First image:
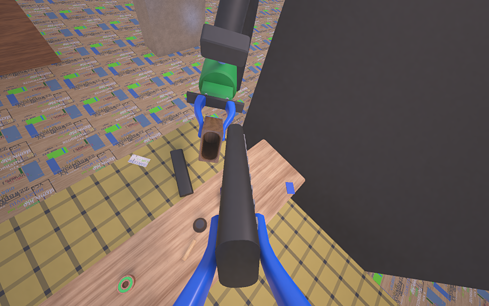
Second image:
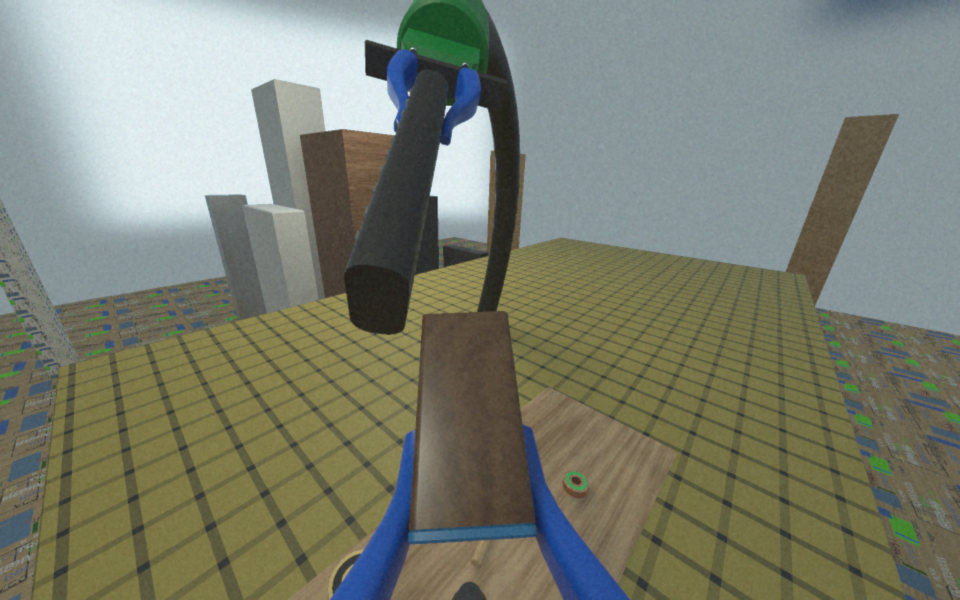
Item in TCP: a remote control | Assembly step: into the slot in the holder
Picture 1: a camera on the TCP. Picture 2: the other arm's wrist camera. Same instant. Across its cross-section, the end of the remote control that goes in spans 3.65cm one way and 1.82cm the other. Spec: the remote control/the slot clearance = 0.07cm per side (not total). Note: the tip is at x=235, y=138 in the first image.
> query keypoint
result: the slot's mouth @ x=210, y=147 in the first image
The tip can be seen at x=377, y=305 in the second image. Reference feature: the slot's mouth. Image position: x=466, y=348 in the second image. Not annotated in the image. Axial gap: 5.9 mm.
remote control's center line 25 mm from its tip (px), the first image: x=235, y=148
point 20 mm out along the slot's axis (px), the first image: x=209, y=155
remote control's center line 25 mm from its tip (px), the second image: x=392, y=248
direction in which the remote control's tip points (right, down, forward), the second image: [-0.03, 0.80, -0.60]
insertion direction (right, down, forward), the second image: [0.05, 0.79, -0.61]
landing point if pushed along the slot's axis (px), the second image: x=374, y=321
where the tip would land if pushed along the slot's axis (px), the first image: x=235, y=136
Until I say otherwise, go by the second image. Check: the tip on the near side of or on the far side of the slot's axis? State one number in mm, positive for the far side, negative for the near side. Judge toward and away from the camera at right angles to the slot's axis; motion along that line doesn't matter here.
-14.9
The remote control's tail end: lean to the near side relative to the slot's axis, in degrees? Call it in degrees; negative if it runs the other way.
1
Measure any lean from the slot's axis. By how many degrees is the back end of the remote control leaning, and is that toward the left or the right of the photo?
4°, toward the right.
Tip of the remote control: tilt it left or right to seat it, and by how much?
Right by 4°
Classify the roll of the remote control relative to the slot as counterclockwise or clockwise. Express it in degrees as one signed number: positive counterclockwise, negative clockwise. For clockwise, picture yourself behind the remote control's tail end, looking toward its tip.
13
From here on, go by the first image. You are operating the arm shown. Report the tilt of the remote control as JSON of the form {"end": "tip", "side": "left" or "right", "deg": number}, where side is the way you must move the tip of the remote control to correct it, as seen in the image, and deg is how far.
{"end": "tip", "side": "left", "deg": 4}
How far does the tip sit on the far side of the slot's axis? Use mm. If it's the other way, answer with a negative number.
-13.4
